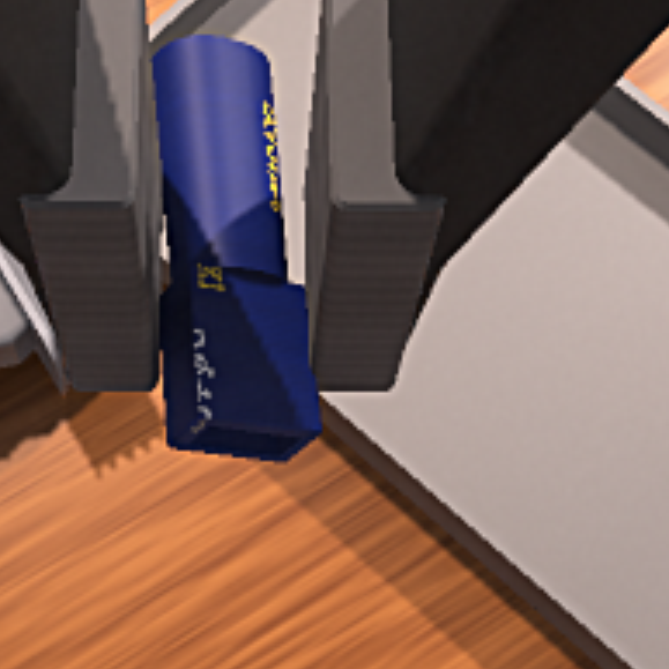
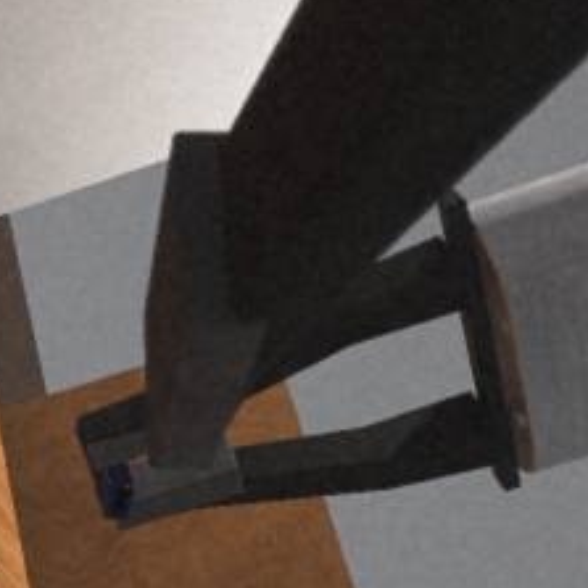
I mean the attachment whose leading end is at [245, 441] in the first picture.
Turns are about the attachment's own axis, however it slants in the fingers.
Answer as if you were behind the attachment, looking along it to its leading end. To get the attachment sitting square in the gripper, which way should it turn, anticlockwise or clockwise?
clockwise
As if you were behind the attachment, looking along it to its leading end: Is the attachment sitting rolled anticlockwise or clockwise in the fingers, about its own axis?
anticlockwise
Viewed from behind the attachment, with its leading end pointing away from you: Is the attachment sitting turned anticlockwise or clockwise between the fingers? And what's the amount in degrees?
27° anticlockwise
